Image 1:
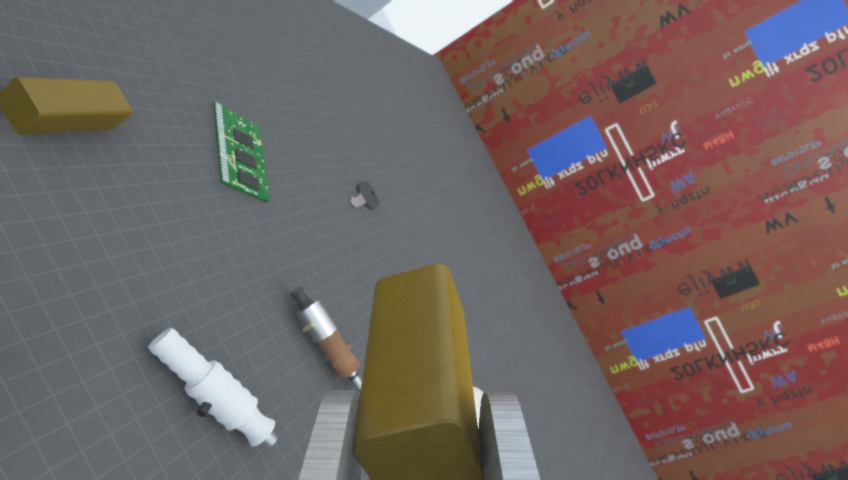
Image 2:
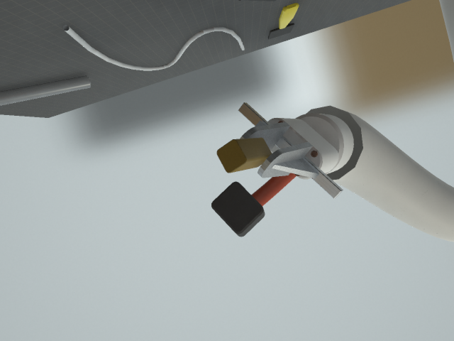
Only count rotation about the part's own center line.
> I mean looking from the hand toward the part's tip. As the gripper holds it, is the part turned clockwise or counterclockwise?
counterclockwise
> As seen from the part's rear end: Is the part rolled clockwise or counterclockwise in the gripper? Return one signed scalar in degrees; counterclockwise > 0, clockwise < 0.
18.2
